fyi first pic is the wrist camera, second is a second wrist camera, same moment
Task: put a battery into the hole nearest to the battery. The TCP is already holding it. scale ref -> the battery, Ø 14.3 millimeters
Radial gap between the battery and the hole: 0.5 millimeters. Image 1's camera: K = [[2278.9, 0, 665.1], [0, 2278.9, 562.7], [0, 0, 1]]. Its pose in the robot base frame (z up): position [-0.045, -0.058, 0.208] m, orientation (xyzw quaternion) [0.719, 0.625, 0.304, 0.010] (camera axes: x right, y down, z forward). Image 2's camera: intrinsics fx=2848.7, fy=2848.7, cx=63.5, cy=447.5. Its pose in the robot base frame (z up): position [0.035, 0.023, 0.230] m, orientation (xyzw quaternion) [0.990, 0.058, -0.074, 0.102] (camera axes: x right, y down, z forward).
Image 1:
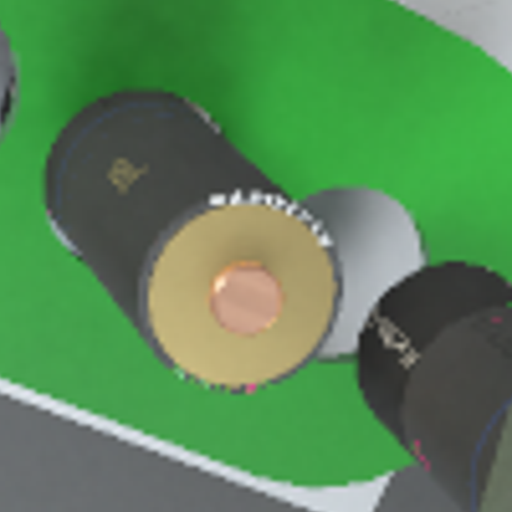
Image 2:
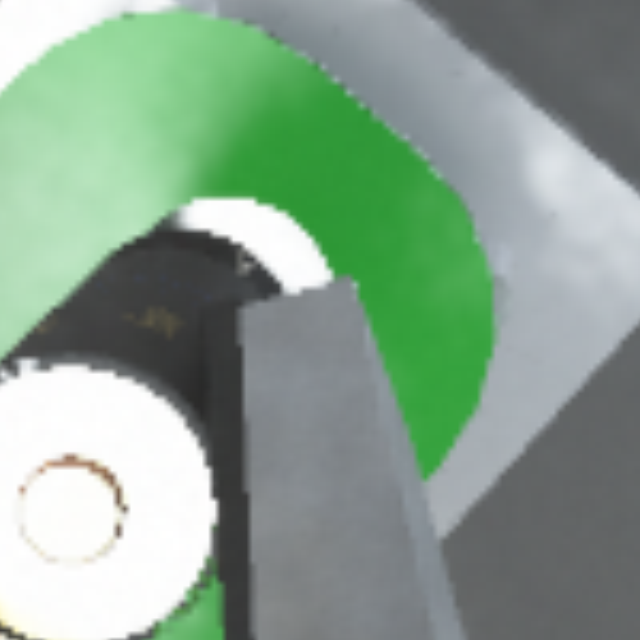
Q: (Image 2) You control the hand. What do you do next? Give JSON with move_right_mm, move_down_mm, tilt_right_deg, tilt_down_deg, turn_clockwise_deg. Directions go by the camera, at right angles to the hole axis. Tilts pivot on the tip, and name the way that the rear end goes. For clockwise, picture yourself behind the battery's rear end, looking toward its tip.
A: {"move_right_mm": 0.4, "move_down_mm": 1.1, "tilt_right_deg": -1, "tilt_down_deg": 0, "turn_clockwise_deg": 0}

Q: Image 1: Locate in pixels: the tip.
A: [444, 351]

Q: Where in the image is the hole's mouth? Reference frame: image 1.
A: [343, 276]

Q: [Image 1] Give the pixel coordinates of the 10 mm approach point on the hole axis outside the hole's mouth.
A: [382, 313]

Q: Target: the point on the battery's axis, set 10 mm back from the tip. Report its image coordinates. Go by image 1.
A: [493, 397]

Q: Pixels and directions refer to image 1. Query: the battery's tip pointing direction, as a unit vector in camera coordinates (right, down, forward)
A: [-0.43, -0.41, 0.81]

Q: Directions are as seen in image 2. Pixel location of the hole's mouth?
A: [225, 306]

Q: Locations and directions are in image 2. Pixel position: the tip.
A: [184, 340]

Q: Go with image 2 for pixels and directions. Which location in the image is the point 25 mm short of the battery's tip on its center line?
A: [137, 410]

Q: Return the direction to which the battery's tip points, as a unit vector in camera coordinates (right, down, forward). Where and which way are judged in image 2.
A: [0.14, -0.19, 0.97]

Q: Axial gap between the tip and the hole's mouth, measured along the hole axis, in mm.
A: 21.5 mm

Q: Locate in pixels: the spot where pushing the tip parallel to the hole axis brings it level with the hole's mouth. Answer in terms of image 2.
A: [220, 291]

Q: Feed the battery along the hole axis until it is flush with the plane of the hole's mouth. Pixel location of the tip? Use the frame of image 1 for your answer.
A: [354, 269]
